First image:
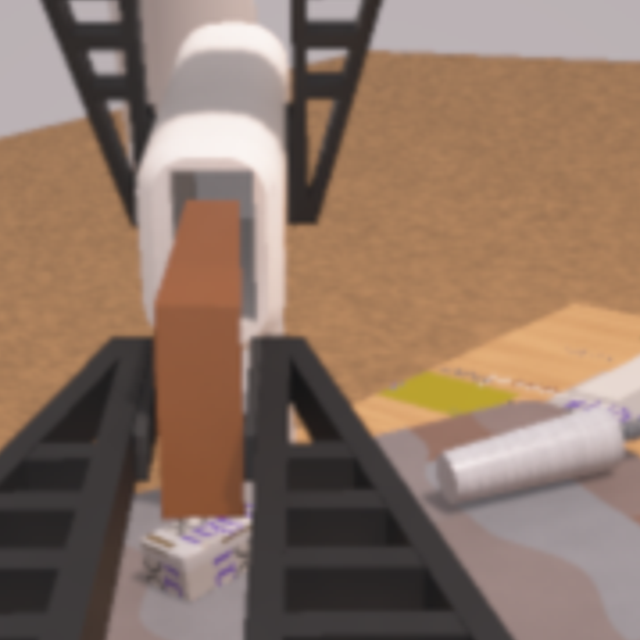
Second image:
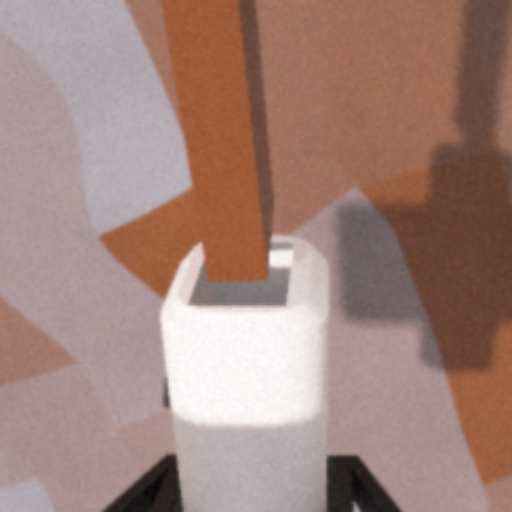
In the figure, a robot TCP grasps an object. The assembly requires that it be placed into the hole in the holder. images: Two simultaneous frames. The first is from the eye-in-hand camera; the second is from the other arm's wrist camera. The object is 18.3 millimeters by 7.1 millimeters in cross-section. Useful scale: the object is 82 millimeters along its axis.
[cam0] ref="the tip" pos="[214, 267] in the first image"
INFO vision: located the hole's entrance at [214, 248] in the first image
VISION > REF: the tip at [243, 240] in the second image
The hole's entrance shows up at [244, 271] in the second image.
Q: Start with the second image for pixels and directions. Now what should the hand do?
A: Tilt the object's back end 3.9° to the right and 12.4° away from the viewer, pivoting on its tip. Then slide it straight in.
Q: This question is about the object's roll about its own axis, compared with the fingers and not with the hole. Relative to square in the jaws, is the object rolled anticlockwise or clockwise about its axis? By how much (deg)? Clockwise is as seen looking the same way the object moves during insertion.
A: Anticlockwise, 0.3°
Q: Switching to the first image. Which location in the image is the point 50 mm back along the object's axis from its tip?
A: [207, 338]
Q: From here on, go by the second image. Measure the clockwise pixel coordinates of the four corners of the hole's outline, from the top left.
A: [209, 242], [293, 242], [286, 306], [187, 305]
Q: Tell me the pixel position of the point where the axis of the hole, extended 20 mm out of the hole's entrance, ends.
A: [236, 99]
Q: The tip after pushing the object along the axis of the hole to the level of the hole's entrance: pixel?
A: [244, 267]
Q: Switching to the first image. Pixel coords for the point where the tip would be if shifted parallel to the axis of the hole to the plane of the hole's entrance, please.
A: [215, 257]
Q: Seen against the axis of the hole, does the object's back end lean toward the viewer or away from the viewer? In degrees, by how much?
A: Toward, 13.0°
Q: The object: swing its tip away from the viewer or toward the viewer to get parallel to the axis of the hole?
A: Toward
